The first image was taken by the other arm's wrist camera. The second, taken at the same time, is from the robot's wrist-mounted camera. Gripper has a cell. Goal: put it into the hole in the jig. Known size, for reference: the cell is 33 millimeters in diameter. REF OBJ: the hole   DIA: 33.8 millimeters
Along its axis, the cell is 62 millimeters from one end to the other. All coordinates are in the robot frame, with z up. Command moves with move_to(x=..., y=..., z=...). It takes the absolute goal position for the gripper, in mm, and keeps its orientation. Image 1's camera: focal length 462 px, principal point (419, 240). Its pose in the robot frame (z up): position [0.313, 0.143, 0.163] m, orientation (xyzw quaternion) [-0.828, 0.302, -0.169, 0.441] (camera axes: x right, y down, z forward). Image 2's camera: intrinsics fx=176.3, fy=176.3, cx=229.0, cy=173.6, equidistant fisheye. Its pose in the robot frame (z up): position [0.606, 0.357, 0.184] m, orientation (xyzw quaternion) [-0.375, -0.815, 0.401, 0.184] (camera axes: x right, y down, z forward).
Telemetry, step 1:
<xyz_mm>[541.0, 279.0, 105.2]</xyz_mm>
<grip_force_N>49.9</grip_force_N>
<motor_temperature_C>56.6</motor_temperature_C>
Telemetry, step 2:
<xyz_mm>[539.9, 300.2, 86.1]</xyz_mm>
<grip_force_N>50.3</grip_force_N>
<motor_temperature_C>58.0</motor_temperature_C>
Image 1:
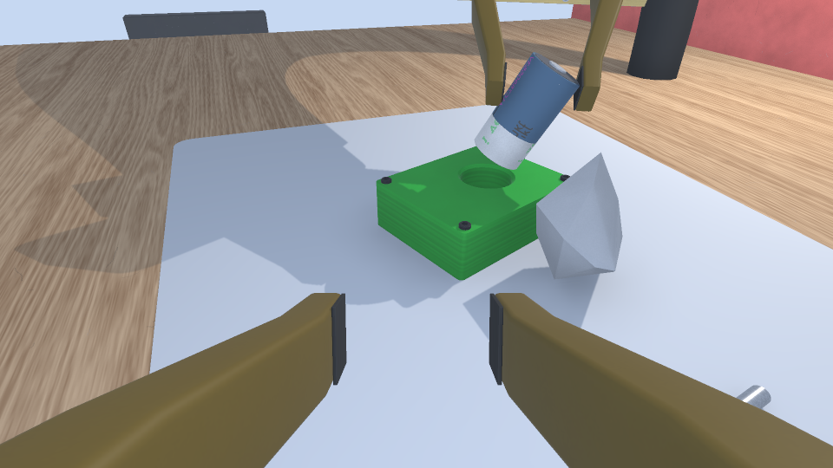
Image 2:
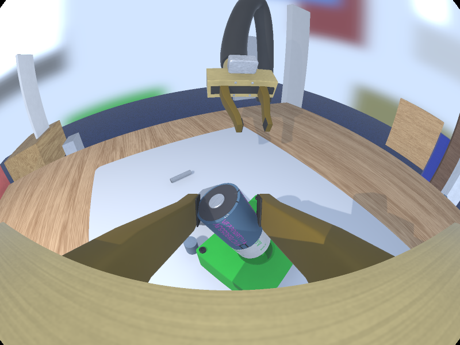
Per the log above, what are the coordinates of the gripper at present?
[539.9, 300.2, 86.1]

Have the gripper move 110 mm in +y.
move_to(x=539.9, y=410.2, z=86.1)

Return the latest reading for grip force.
50.3 N
